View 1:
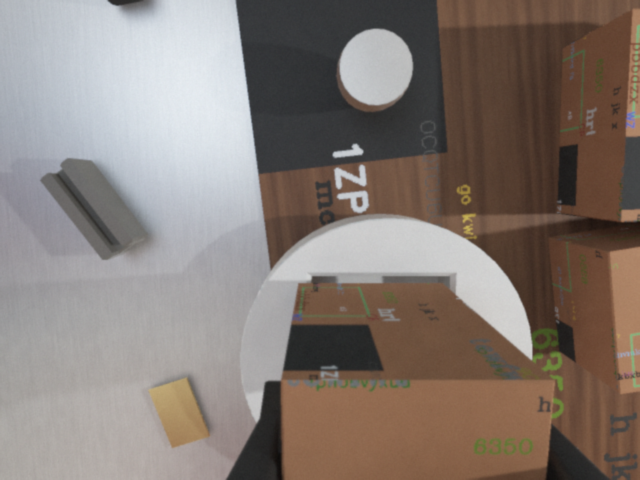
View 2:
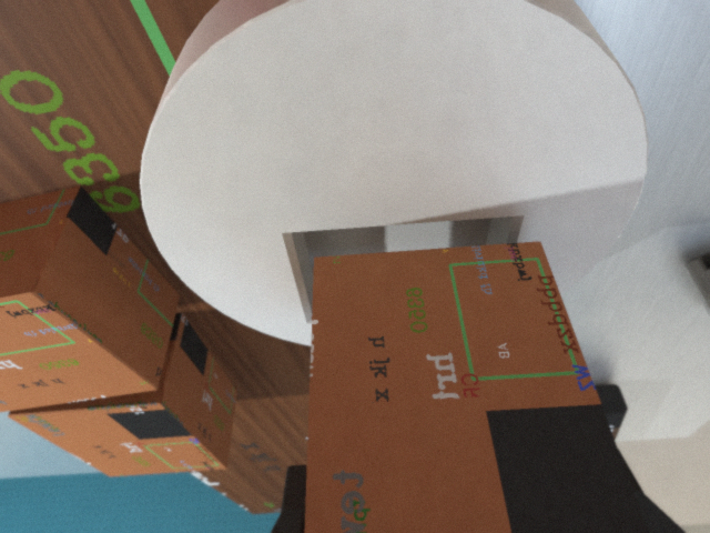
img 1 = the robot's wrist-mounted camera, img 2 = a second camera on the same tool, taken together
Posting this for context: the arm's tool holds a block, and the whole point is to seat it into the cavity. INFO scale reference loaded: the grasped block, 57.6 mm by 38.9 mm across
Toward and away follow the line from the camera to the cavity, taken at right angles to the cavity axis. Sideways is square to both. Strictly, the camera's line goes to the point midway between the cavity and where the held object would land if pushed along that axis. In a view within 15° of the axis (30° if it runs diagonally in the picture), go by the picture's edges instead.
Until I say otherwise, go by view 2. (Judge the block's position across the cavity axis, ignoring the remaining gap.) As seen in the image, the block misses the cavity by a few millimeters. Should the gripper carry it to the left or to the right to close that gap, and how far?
To the left, 5.6 mm
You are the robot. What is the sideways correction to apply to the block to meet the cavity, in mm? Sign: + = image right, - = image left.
-5.6 mm
